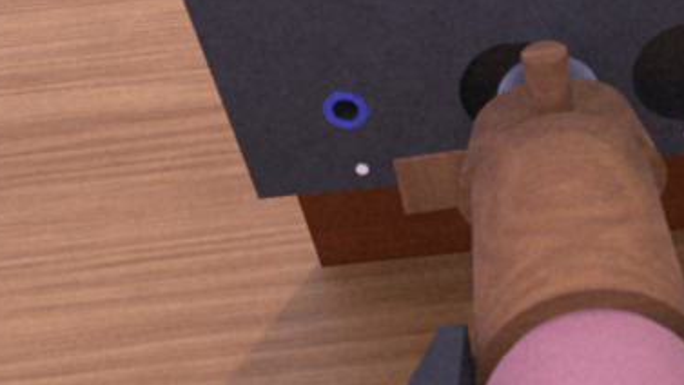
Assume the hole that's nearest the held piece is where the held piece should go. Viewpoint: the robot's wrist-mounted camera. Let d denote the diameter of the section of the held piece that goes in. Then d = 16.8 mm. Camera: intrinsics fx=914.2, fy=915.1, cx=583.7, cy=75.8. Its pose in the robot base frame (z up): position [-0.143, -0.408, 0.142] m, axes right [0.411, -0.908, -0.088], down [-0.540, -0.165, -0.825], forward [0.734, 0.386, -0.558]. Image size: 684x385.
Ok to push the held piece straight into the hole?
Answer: Not yet. Swing the held piece's tail end 3 deg to the left and 3 deg further from the camera, pivoting on its tip. Move the held piece 5 mm to the left. Then slide it straight in.
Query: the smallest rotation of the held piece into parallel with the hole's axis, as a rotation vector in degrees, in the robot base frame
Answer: [1, -2, -3]
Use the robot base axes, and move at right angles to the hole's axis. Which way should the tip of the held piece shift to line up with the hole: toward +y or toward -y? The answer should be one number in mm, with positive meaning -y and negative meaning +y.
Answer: -4
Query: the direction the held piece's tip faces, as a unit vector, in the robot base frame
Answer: [0.85, 0.52, -0.04]
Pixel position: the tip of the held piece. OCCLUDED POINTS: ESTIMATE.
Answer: (548, 96)
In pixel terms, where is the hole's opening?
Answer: (517, 91)
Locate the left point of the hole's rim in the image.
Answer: (459, 93)
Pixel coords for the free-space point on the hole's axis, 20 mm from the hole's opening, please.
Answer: (517, 169)
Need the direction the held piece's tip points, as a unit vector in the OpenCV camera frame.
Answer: [-0.11, -0.51, 0.85]
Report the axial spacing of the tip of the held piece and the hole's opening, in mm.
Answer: 2 mm
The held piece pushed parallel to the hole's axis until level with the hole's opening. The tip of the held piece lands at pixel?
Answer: (548, 88)
